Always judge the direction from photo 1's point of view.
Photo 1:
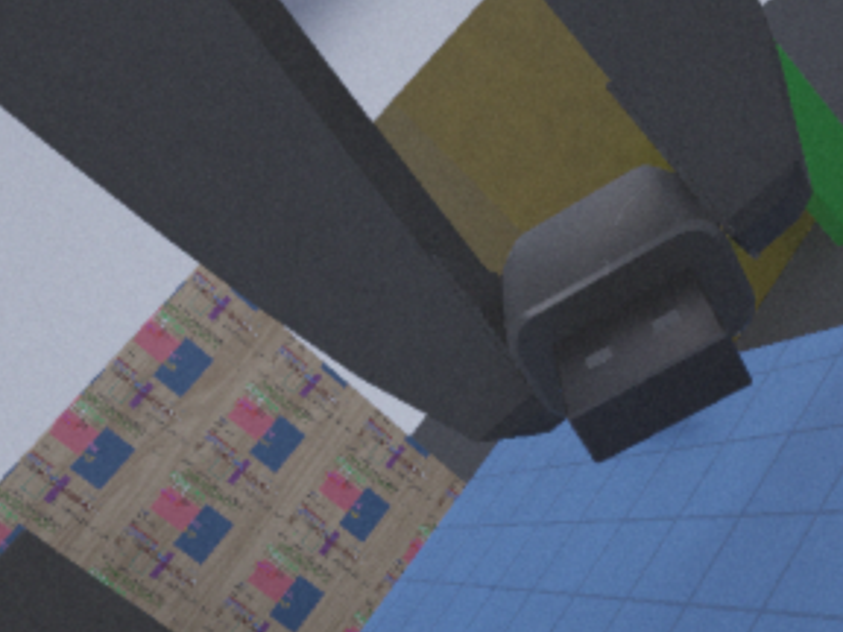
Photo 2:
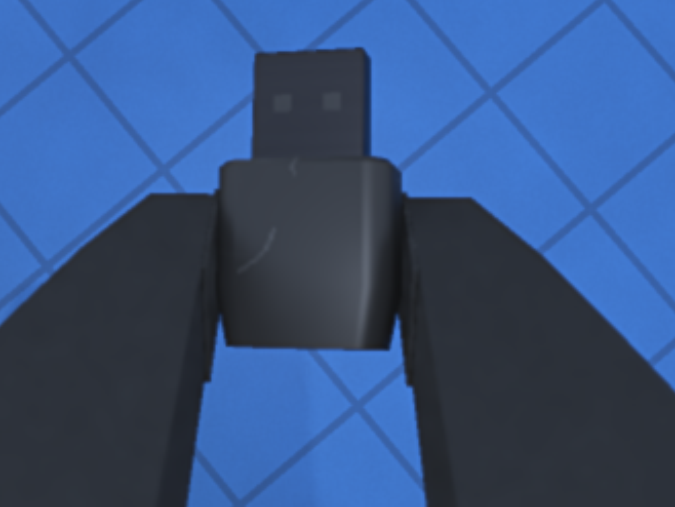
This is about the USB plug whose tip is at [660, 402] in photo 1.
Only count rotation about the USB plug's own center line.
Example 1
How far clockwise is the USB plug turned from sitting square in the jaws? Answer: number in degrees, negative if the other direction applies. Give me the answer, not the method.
+14
